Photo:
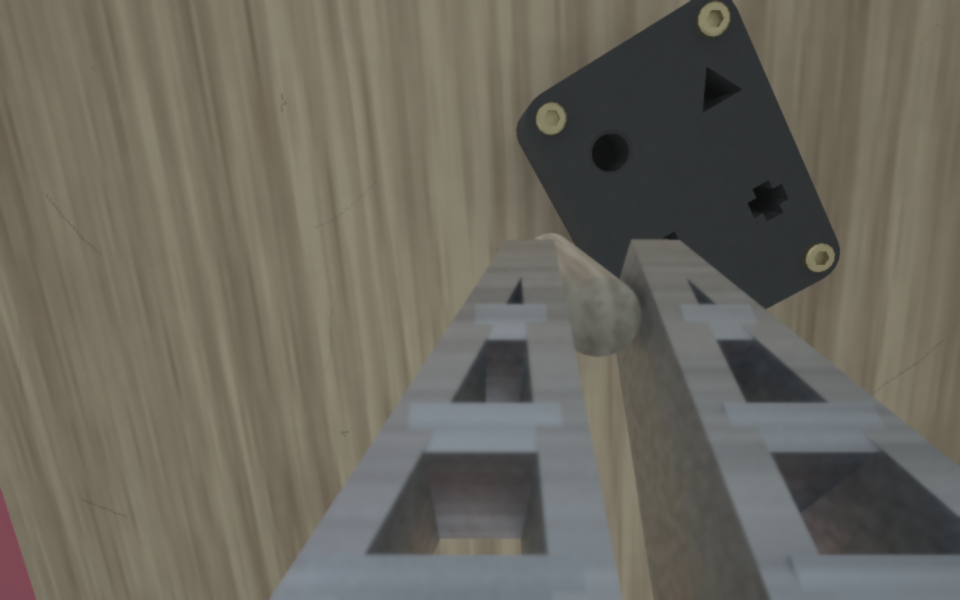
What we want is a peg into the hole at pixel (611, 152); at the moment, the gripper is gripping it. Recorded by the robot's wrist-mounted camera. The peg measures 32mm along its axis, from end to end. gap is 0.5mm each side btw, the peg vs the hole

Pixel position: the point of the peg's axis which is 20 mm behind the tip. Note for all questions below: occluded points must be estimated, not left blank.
[574, 286]
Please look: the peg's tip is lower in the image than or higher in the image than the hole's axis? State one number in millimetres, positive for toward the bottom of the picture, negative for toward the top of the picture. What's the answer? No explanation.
16.0
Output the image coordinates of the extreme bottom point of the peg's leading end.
[549, 281]
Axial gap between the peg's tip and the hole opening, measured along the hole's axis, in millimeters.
Unclear from nearly end-on: probably 38 to 51 mm. A look from the side would settle it.
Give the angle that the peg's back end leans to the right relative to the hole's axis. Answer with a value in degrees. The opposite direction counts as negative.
0
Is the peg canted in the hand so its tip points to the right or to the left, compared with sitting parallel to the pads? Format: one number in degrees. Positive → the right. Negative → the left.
0
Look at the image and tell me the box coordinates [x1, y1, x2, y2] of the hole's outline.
[592, 133, 629, 171]
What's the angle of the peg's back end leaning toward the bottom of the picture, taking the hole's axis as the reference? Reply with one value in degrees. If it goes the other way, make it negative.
0
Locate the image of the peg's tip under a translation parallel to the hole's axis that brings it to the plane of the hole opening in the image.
[525, 228]
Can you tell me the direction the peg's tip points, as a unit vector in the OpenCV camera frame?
[0.00, -0.24, 0.97]
